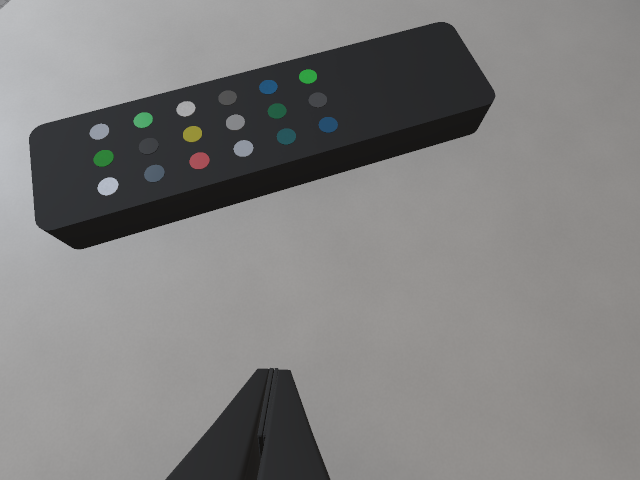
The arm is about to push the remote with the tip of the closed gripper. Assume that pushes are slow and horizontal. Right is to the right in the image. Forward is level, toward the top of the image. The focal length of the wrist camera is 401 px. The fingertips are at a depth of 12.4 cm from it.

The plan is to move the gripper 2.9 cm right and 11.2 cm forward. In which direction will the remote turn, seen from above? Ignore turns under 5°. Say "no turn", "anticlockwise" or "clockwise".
anticlockwise

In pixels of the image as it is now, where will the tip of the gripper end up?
(356, 93)

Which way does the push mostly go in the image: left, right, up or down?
up

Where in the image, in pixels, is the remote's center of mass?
(269, 129)

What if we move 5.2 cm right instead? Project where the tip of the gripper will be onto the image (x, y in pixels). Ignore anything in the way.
(443, 383)

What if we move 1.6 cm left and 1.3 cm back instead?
(219, 428)
